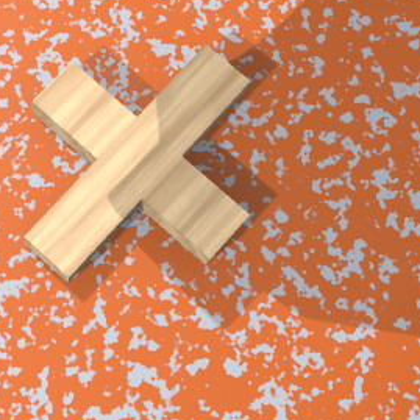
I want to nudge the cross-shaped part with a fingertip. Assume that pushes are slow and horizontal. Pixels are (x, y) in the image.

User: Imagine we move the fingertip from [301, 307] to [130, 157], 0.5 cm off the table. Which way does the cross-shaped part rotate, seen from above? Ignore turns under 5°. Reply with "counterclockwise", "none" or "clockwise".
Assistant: none
